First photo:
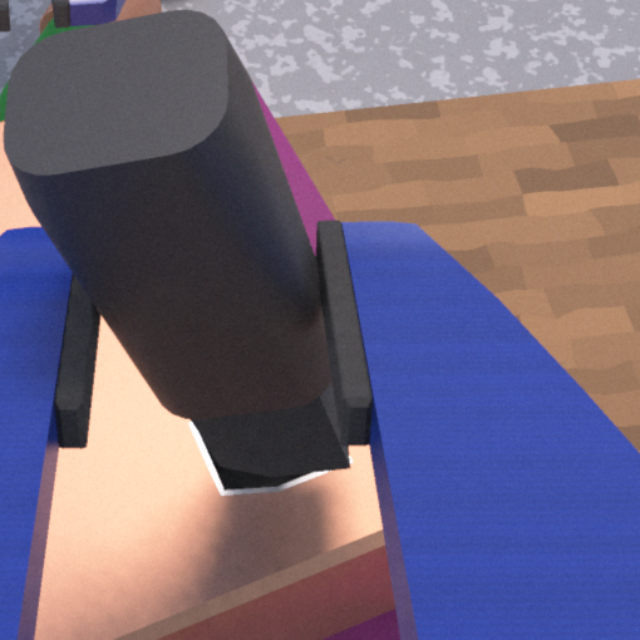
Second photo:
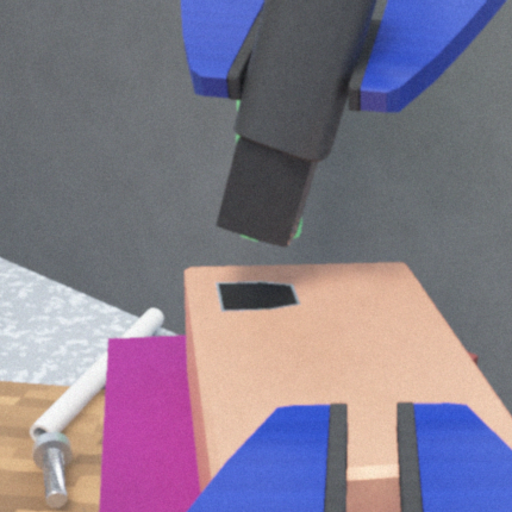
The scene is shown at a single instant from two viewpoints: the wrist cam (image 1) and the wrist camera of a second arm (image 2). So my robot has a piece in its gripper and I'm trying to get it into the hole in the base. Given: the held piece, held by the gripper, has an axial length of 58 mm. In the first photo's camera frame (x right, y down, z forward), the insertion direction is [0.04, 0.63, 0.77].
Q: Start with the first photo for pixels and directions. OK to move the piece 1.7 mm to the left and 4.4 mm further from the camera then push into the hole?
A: Not yet. Tilt the piece's rear end 13 degrees to the right and 4 degrees further from the camera, pivoting on its bottom. Roll it 22 degrees anticlockwise, as seen from its rear end. Then make that move, and slide it straight in.
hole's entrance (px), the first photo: x=266, y=435
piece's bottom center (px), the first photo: x=282, y=422
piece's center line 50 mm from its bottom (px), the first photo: x=147, y=155
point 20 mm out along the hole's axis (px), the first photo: x=269, y=347
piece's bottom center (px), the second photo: x=258, y=229
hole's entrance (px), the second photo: x=257, y=295
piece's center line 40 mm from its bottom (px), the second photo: x=315, y=21
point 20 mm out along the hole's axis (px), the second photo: x=259, y=197
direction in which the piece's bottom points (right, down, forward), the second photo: [-0.30, 0.85, 0.44]
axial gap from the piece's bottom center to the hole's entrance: 11.9 mm
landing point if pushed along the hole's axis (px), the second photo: x=257, y=285
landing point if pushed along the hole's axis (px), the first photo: x=279, y=471
